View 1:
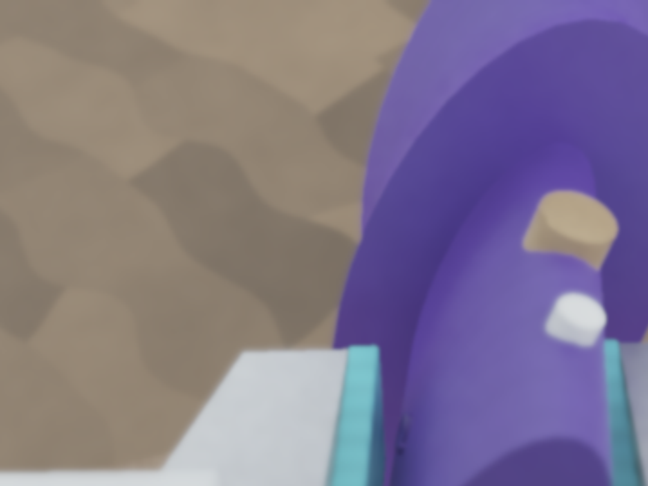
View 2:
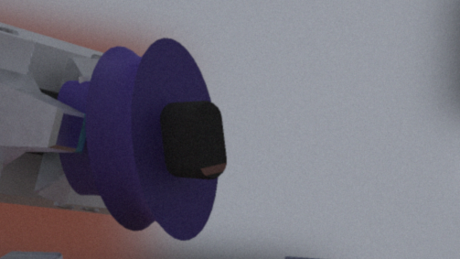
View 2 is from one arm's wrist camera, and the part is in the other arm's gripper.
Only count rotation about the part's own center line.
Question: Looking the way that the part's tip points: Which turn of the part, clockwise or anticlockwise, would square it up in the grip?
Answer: anticlockwise

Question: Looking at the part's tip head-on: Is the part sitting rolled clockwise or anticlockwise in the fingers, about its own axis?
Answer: anticlockwise

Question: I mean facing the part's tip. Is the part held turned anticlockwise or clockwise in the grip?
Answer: anticlockwise

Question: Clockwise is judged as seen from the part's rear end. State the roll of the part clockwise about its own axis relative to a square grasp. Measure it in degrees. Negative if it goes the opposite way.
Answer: +19
